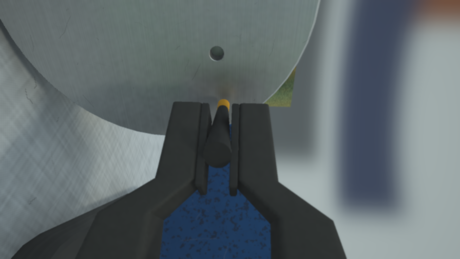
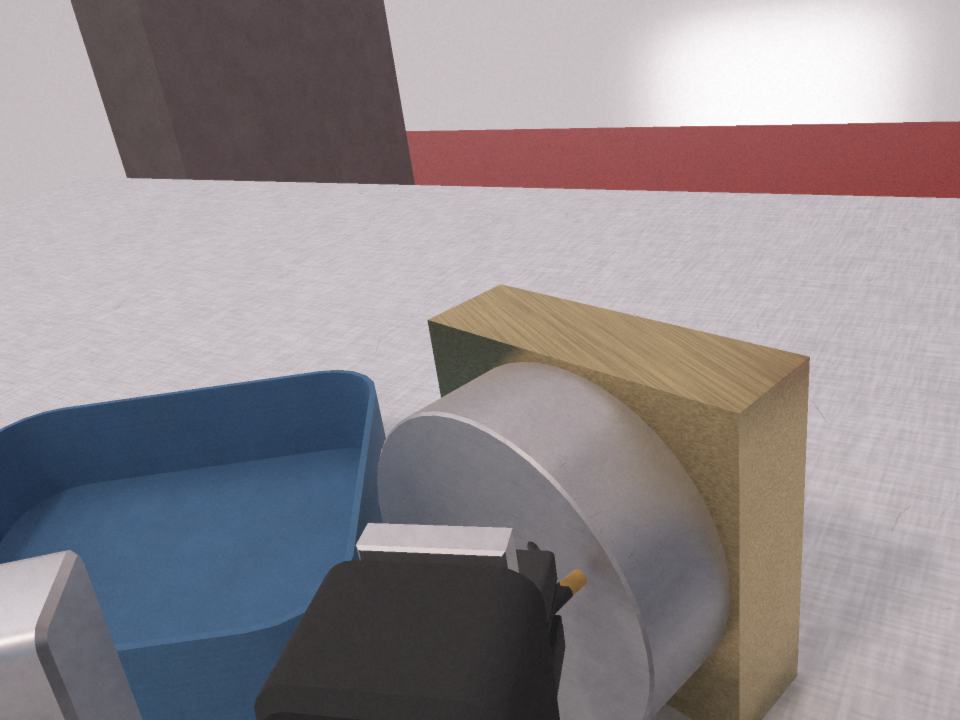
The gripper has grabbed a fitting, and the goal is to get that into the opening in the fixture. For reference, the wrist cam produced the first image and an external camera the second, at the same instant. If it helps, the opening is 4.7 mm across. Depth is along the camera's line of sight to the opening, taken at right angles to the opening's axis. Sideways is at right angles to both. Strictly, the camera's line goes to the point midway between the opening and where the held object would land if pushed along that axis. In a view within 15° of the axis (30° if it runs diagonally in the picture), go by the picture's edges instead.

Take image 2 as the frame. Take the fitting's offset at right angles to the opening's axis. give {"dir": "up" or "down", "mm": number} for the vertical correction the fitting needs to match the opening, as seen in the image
{"dir": "up", "mm": 11}

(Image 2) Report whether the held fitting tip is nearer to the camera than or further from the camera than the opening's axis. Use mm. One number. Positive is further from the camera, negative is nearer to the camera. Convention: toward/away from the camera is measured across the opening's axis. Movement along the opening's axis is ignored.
-13

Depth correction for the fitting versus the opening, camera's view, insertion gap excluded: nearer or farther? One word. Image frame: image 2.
farther

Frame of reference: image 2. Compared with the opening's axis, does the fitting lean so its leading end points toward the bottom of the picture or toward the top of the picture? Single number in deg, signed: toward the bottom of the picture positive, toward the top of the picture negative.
1

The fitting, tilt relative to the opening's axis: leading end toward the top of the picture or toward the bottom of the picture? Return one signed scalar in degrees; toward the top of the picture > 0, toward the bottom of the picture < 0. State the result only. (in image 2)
-1

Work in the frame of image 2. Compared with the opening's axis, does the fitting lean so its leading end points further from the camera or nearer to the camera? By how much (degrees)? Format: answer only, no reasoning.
0 degrees
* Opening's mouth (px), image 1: (216, 53)
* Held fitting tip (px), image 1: (223, 104)
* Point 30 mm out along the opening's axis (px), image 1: (206, 93)
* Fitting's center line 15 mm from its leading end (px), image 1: (220, 126)
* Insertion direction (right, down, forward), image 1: [0.04, -0.54, 0.84]
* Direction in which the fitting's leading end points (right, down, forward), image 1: [0.04, -0.53, 0.85]
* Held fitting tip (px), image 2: (580, 577)
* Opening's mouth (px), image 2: (533, 550)
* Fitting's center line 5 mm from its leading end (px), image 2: (565, 589)
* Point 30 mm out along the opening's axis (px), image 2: (441, 621)
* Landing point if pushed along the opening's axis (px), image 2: (587, 570)
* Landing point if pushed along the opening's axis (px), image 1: (224, 100)

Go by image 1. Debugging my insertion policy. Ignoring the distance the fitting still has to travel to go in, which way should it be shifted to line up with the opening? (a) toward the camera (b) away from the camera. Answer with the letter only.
a
